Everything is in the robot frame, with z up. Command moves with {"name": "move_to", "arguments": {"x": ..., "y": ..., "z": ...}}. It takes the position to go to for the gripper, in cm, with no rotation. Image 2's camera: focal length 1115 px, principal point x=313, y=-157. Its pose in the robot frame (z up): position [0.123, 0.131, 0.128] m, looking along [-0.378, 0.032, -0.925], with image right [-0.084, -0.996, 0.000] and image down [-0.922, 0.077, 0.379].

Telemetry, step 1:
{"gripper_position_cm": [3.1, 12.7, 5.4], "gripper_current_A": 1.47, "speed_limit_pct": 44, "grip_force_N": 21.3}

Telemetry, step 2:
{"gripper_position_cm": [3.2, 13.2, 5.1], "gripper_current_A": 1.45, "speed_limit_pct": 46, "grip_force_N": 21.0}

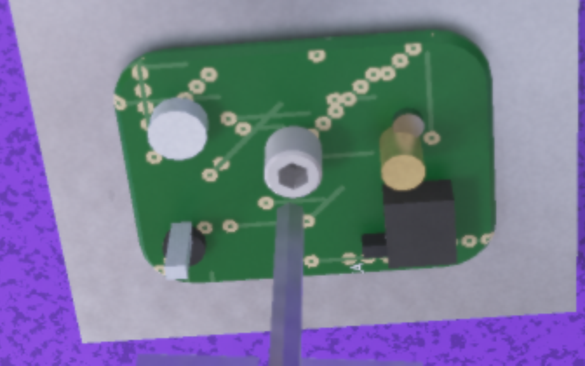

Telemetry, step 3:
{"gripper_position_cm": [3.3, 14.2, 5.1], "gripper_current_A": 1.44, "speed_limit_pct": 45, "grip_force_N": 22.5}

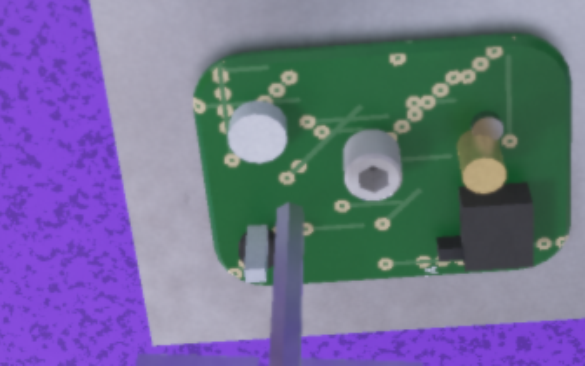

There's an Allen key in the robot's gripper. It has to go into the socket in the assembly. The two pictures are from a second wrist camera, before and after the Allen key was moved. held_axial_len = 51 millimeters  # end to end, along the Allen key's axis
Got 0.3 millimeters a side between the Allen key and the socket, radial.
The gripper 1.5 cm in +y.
{"name": "move_to", "arguments": {"x": 3.3, "y": 15.7, "z": 5.1}}
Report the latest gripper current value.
1.44 A
